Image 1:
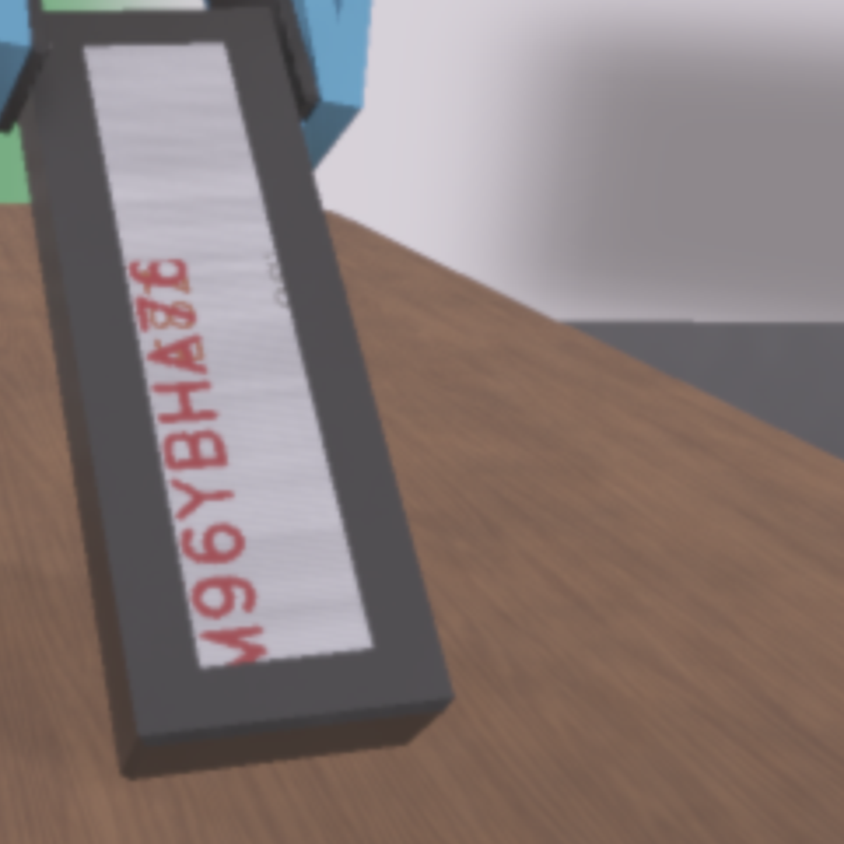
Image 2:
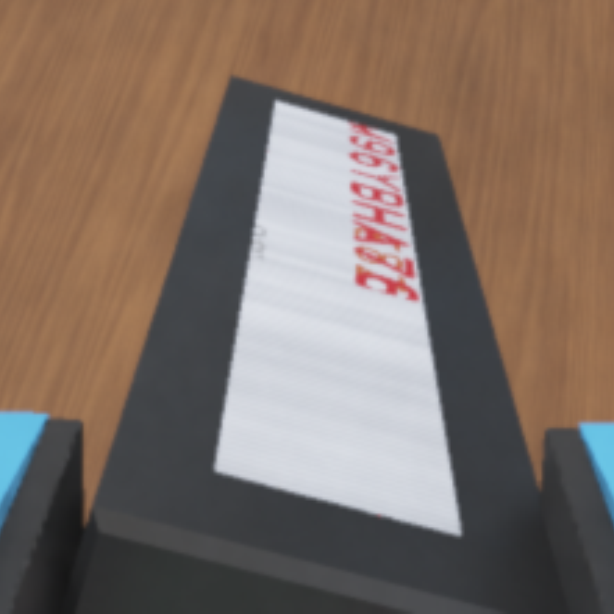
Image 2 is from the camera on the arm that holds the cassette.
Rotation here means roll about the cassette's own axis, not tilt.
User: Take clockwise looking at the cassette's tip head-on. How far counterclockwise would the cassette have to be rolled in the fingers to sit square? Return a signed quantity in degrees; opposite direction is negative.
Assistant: -15.3

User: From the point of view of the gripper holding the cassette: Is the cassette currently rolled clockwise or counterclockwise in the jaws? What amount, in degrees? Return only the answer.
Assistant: Clockwise, 15.3°
